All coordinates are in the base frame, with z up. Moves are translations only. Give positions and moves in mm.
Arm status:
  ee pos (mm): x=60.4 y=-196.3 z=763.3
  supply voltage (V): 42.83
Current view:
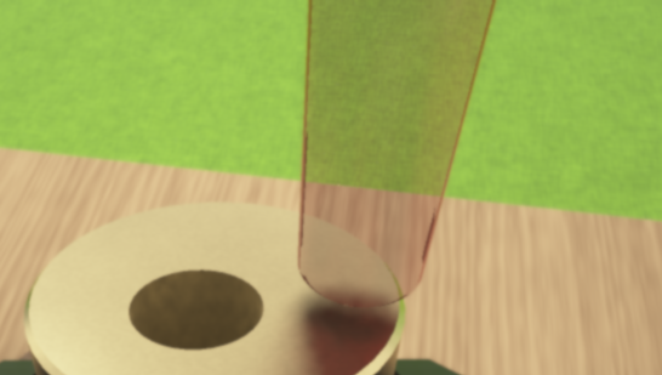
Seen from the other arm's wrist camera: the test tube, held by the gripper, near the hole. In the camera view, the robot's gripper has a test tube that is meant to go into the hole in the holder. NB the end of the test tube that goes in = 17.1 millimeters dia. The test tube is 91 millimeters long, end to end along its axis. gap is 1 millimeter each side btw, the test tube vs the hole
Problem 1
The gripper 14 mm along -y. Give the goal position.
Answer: x=60.4 y=-210.3 z=763.3
